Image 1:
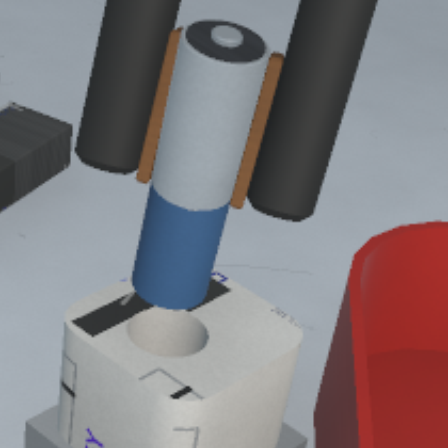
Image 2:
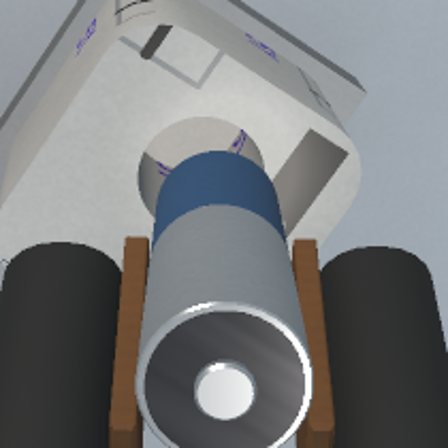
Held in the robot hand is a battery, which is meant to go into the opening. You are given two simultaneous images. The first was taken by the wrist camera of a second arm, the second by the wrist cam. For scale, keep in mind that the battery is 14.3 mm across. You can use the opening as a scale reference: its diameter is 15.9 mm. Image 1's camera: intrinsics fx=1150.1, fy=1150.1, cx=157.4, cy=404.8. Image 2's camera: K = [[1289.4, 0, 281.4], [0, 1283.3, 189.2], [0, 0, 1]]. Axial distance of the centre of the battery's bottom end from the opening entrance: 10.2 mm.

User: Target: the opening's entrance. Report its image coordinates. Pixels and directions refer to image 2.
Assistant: x=201, y=177
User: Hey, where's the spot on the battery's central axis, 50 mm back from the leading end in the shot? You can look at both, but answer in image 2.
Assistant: x=225, y=386
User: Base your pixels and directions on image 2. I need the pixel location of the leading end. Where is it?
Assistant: x=217, y=208
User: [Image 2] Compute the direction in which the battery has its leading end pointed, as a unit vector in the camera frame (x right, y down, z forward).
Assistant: [-0.06, -0.27, 0.96]
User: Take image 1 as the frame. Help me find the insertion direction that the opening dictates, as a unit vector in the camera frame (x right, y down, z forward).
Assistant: [-0.11, 0.76, 0.64]
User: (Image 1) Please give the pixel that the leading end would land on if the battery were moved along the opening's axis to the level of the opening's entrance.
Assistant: x=162, y=330
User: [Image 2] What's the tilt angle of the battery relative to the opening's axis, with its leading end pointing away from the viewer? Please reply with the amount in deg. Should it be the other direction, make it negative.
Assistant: 5.2
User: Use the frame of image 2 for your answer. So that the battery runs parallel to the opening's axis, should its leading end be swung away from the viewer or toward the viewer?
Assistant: toward
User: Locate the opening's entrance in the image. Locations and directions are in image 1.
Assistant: x=167, y=332
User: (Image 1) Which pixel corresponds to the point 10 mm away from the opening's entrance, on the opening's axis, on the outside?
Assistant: x=174, y=289
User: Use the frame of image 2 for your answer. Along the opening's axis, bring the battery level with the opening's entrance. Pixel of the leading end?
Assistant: x=210, y=179
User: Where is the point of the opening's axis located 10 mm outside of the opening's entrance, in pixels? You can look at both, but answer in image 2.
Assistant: x=208, y=205
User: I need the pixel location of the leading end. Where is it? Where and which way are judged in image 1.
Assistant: x=168, y=286
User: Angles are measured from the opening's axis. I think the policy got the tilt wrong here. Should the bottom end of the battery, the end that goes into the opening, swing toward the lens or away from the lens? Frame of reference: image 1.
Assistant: toward
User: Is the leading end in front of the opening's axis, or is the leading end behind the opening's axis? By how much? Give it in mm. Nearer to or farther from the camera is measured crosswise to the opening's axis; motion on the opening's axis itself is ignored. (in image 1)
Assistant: behind, 0.4 mm
